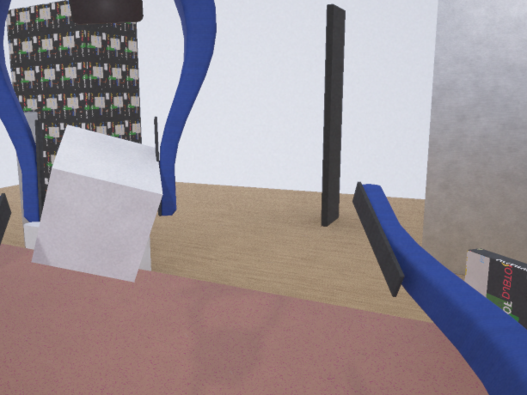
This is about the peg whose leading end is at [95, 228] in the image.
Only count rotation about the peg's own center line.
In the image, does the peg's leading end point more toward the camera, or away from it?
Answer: Toward
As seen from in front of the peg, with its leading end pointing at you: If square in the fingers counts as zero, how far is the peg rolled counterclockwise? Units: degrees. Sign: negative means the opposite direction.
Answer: -18
